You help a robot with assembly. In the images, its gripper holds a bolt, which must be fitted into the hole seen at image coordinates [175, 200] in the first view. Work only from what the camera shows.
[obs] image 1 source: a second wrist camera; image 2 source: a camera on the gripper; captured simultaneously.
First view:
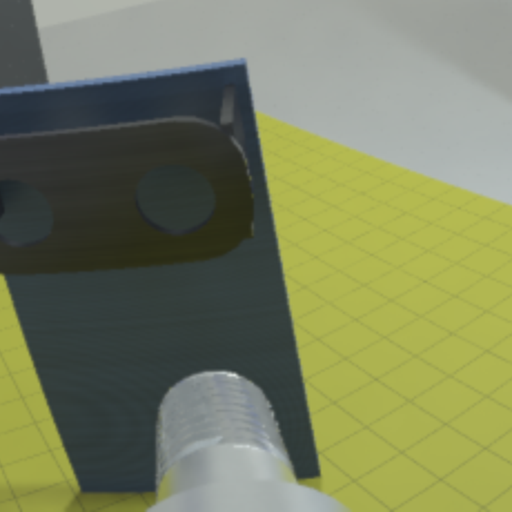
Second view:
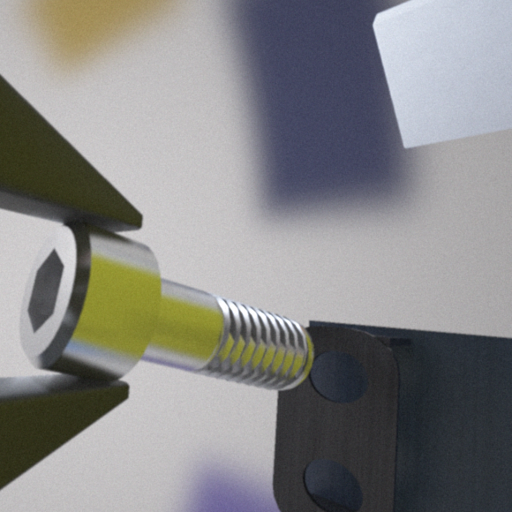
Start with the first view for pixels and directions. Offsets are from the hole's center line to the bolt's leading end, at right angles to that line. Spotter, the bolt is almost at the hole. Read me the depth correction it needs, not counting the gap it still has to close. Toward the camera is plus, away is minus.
+5.6 mm
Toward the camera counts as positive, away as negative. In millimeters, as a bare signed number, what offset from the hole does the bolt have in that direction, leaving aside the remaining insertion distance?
-5.6
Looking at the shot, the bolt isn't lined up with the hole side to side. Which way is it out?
Right
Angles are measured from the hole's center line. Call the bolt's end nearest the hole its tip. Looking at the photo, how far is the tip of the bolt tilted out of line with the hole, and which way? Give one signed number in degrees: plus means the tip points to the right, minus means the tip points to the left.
-4°
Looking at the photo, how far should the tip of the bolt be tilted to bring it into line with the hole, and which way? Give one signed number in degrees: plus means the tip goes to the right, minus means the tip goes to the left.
4°
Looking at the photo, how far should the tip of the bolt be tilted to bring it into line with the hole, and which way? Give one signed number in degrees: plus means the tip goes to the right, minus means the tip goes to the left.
4°
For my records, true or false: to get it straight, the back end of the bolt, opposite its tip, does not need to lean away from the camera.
False
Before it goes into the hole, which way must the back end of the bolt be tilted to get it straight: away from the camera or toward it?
The back end must be tilted 18° away from the camera.
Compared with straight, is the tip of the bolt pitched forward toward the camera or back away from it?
The tip is pitched back away from the camera.
